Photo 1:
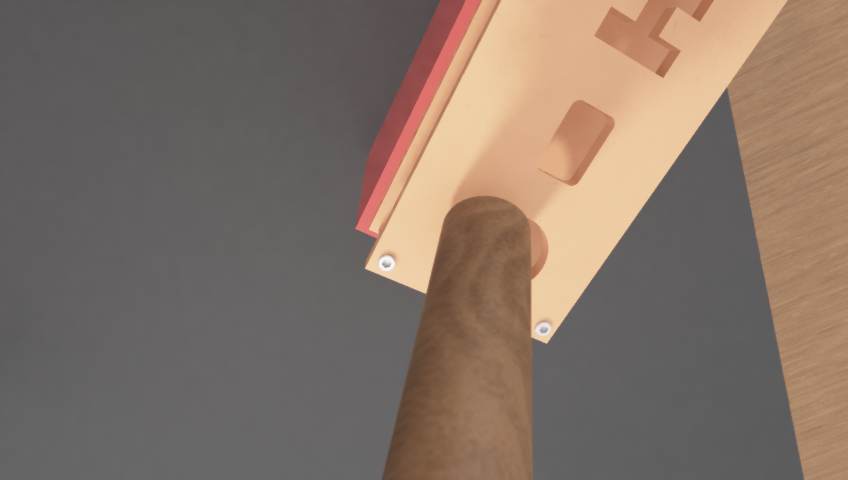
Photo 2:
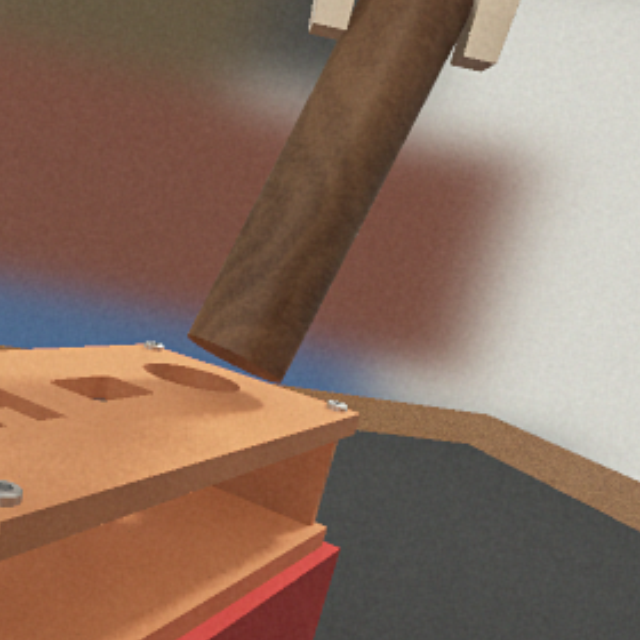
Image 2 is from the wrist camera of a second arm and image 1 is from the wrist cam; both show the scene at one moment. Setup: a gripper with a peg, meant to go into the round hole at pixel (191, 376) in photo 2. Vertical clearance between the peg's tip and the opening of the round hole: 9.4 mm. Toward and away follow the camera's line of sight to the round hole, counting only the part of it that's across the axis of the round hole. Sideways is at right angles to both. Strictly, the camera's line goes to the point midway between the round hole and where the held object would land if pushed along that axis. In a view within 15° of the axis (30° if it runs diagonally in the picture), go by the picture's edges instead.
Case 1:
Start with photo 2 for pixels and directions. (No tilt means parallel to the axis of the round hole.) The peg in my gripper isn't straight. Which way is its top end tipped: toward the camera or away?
Away from the camera.
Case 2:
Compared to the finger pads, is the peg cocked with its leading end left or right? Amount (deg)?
left, 15°
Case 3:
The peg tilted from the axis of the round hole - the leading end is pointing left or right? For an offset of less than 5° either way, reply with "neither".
left
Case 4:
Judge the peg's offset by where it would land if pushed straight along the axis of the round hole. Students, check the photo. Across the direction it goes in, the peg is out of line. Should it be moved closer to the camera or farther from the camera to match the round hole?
Farther
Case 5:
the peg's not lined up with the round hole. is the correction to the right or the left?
to the left
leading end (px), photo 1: (485, 233)
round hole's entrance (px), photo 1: (508, 253)
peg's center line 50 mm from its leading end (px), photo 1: (470, 362)
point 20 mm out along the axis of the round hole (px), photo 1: (523, 280)
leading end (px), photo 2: (233, 359)
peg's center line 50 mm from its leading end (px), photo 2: (320, 190)
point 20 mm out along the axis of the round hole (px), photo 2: (207, 307)
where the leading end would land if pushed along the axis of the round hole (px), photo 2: (225, 393)
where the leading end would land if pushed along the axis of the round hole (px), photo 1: (480, 222)
